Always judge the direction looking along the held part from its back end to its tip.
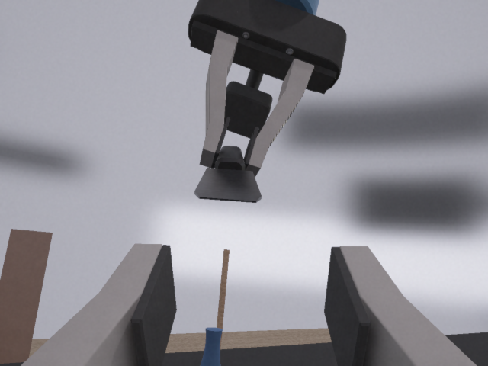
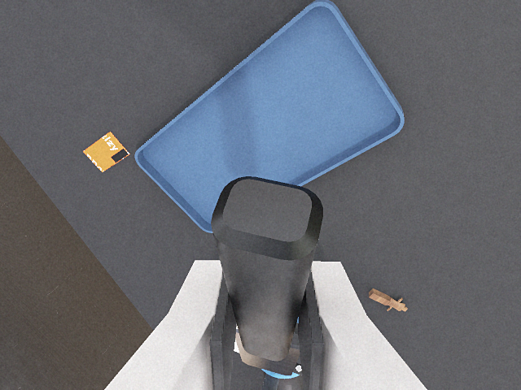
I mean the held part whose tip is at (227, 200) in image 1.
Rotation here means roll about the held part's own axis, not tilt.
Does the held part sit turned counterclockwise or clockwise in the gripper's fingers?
Clockwise

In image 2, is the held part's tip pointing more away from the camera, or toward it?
Away
